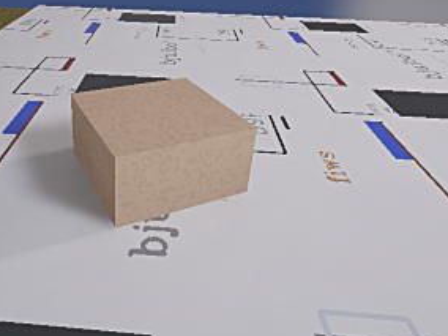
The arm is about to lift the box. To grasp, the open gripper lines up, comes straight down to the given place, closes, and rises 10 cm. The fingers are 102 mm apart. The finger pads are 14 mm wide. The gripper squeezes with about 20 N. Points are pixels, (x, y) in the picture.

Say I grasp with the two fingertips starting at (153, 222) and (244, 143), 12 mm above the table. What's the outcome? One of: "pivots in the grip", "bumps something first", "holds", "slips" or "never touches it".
slips
